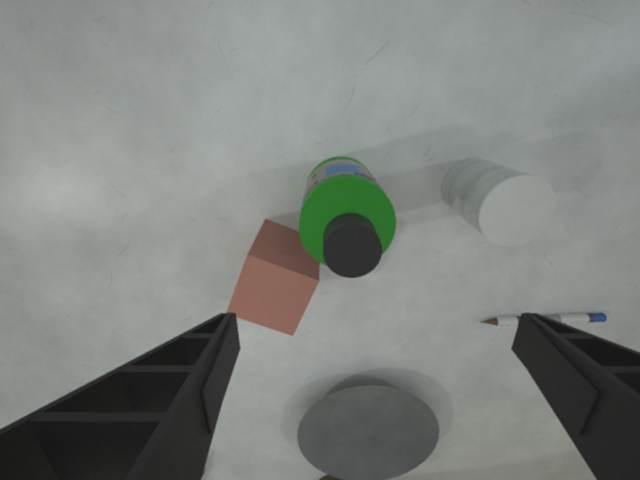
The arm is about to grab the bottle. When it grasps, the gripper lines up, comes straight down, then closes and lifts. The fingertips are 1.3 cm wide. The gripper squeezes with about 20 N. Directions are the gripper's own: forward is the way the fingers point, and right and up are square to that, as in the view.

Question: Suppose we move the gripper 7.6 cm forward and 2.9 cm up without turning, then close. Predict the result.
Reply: The fingers miss it, and close on air.

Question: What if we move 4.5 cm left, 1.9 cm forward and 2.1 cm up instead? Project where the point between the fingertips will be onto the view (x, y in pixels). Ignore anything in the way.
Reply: [230, 240]

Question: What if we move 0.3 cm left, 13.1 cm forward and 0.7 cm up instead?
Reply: [341, 192]

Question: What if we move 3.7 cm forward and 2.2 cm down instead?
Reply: [359, 315]

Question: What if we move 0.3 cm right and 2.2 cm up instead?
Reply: [394, 262]

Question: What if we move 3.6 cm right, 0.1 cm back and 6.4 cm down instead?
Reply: [464, 476]

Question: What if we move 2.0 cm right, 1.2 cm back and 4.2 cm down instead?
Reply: [437, 466]

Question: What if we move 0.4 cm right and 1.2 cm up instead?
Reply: [392, 294]
